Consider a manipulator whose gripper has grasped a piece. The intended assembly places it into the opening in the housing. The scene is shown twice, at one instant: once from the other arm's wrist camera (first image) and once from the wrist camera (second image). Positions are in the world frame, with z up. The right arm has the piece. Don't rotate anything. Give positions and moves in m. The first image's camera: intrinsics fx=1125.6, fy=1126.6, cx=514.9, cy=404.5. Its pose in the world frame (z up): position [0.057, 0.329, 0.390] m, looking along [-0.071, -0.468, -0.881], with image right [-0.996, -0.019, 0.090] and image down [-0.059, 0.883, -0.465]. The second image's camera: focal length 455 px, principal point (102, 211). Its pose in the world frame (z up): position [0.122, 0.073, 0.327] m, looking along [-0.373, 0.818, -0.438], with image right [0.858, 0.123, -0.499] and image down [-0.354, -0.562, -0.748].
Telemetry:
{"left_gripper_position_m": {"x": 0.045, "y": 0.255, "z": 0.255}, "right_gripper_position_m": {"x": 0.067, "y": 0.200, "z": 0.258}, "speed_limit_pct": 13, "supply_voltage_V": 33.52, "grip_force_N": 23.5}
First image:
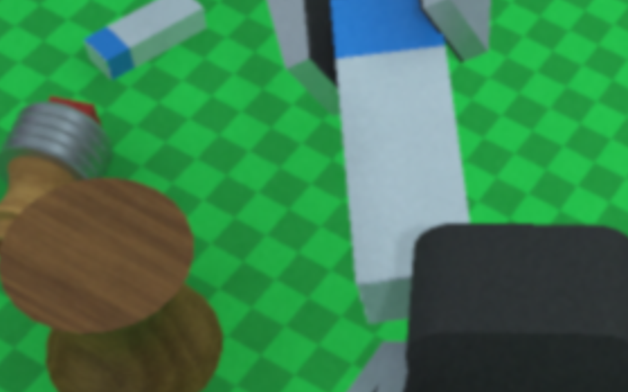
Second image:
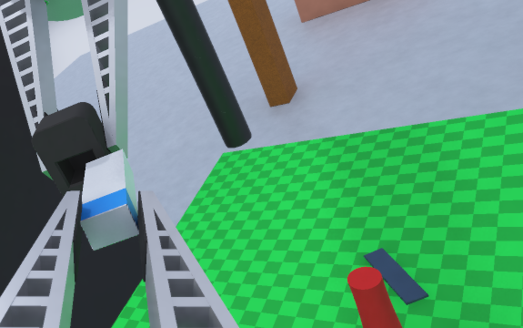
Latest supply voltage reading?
33.52 V
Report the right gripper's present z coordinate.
0.258 m
